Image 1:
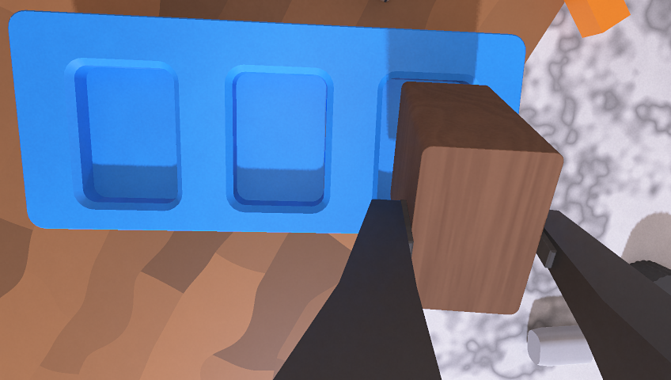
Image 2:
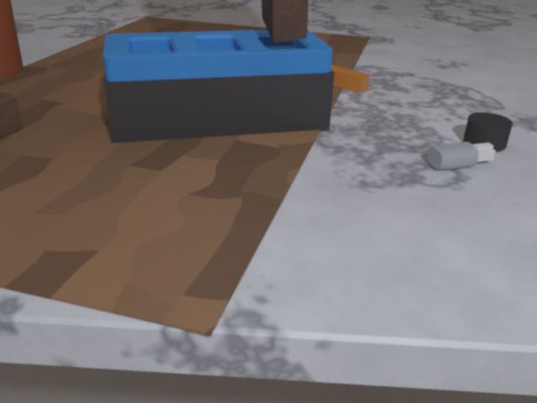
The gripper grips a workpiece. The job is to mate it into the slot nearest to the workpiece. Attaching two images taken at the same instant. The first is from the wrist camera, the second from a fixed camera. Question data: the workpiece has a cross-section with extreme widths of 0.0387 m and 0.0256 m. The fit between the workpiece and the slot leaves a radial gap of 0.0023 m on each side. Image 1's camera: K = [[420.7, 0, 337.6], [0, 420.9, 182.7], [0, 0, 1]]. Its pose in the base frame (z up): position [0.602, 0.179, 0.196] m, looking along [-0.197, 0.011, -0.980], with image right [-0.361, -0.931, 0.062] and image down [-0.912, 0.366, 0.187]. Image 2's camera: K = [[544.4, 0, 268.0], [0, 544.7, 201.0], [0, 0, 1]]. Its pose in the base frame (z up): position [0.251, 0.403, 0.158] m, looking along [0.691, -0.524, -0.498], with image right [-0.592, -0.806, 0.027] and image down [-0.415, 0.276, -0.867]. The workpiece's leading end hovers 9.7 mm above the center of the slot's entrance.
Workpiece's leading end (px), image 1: [437, 146]
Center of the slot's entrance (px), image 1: [426, 146]
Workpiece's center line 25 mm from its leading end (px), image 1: [452, 182]
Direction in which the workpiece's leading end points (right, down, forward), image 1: [0.06, -0.45, 0.89]
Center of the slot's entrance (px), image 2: [282, 40]
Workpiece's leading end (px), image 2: [283, 27]
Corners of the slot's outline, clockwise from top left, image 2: [256, 34], [294, 33], [310, 47], [269, 48]
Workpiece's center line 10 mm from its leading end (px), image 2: [283, 14]
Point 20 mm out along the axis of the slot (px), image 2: [283, 12]
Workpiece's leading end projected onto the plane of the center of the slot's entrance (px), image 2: [283, 40]
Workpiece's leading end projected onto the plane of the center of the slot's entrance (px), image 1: [428, 143]
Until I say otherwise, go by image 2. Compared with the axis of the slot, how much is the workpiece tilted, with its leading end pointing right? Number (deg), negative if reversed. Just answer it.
+2
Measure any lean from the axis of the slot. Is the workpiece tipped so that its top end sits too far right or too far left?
left
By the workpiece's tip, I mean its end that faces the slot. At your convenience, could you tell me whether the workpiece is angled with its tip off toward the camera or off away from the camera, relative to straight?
Away
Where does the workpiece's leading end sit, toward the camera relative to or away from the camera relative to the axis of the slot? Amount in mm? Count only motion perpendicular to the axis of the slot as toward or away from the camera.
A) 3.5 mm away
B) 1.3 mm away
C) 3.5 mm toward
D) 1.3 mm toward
B
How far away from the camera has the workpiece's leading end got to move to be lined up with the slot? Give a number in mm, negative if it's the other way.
-1.3
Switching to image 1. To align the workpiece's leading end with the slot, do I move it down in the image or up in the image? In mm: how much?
Down, 1.3 mm
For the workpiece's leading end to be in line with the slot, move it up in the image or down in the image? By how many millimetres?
Down, 1.3 mm
